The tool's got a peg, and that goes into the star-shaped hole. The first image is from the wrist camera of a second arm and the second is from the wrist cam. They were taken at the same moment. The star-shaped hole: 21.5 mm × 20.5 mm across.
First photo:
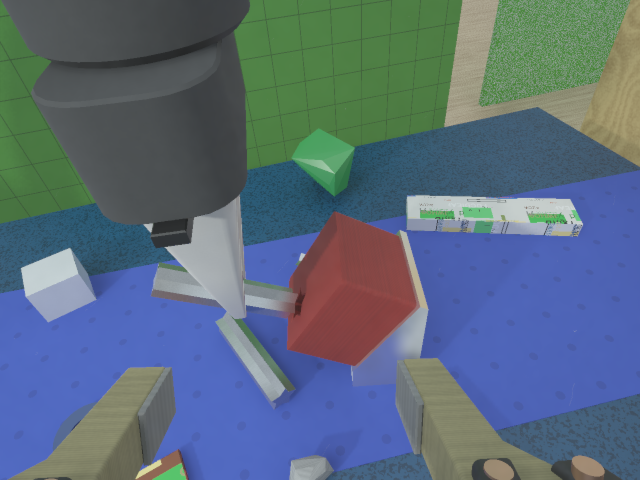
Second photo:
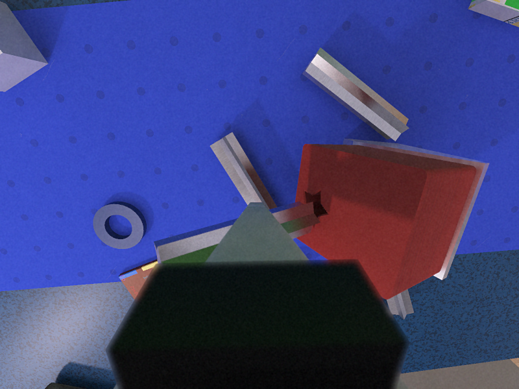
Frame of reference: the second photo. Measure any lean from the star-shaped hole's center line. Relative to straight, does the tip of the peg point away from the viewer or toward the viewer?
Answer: toward

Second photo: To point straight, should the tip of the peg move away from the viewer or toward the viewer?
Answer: away

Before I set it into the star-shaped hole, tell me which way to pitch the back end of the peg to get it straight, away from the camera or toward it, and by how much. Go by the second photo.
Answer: Toward the camera by 3°

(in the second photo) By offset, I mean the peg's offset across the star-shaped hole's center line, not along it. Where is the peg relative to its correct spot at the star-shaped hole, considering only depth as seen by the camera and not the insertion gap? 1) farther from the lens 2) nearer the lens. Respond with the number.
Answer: 2

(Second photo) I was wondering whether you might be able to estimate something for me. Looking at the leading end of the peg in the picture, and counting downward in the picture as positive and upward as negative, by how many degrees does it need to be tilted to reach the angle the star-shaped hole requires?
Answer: +6°

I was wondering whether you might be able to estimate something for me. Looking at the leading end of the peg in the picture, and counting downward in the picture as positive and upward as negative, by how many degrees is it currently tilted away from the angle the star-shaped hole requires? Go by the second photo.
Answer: -6°

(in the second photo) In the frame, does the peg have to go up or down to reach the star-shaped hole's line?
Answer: It has to go up in the frame.

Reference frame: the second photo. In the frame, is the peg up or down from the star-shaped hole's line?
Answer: It's down from the line in the frame.
